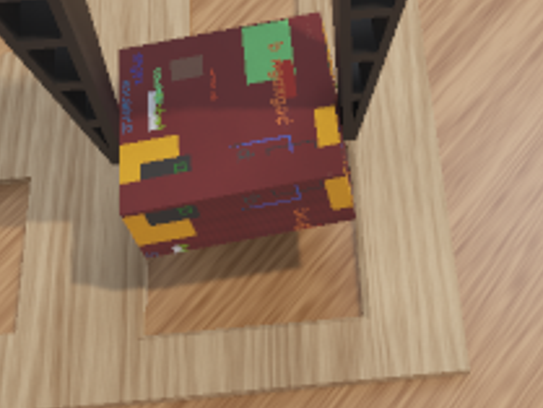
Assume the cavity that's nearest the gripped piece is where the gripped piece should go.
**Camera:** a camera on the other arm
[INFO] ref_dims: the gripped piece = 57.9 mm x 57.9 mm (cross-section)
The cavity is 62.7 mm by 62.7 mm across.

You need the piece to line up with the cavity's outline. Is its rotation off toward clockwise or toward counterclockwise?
It's off toward counterclockwise.
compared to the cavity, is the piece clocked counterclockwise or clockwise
counterclockwise
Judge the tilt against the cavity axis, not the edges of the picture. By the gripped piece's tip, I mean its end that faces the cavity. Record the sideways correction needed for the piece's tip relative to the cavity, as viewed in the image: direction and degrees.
Left, 5°
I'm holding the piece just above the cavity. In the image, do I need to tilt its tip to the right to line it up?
No
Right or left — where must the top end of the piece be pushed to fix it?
It must be pushed to the right.
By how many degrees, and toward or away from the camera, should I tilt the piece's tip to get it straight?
2 degrees, away from the camera.
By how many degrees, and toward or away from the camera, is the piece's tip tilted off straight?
2 degrees, toward the camera.
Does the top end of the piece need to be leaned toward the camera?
Yes
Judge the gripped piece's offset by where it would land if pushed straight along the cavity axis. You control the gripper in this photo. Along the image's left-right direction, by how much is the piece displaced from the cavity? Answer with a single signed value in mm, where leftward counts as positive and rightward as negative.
-3.2 mm
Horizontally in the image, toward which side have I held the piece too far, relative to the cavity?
The right.
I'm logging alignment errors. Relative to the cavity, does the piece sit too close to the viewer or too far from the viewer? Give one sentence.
It sits too far from the viewer.
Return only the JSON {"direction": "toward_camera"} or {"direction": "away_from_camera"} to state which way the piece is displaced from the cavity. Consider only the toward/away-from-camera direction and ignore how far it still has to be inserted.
{"direction": "away_from_camera"}
